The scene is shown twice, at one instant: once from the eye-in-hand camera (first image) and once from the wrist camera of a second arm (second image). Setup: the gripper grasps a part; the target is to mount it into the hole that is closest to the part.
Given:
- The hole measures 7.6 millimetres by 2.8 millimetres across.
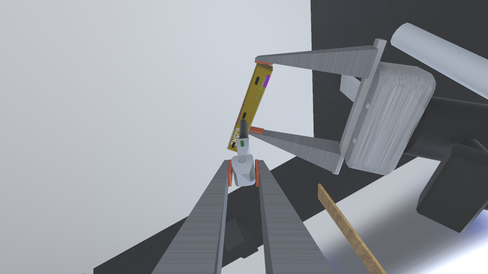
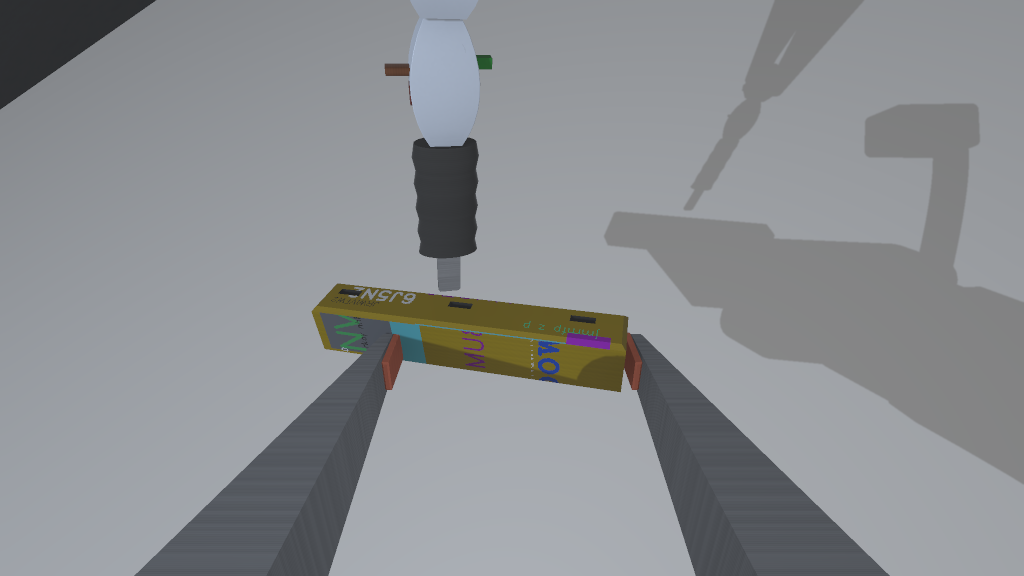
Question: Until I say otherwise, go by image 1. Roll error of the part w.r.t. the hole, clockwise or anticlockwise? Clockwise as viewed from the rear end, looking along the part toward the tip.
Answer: Anticlockwise
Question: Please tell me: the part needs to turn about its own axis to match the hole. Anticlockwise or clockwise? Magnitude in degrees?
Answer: Clockwise, 26°
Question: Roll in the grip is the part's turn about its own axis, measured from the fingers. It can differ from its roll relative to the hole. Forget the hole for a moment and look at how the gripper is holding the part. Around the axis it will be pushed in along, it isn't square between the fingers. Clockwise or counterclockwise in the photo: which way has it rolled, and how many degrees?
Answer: counterclockwise, 7 degrees
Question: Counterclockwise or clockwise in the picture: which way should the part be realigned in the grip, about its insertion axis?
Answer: clockwise
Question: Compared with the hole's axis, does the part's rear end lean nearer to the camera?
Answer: Yes
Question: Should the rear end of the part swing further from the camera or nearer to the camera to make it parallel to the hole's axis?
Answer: Further
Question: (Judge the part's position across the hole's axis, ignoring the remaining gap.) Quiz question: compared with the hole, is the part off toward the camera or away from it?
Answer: Away from it
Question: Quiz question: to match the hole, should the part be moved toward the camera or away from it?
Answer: Toward it
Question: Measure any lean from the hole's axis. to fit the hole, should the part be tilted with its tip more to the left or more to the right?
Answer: right
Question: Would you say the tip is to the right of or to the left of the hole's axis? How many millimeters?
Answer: Right, 0.9 mm
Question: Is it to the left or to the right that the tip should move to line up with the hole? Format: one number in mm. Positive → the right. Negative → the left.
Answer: -0.9
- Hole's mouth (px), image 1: (244, 115)
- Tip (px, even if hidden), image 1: (243, 121)
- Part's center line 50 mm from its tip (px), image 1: (243, 144)
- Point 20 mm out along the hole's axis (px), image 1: (241, 124)
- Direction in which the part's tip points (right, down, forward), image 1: [0.00, -0.43, 0.90]
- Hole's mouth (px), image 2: (460, 305)
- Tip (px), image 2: (449, 289)
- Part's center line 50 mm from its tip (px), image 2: (445, 132)
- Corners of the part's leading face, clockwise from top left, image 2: (439, 288), (458, 286), (458, 290), (440, 291)
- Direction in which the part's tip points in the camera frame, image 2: [-0.06, 0.75, 0.65]
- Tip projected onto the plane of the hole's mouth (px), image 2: (451, 306)
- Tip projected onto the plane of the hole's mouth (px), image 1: (244, 118)
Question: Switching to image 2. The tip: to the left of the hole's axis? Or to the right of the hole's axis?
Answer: Left
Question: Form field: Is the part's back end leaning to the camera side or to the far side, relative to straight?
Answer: The back end leans 7° to the camera side.
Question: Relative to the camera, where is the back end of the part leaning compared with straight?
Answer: Toward the camera
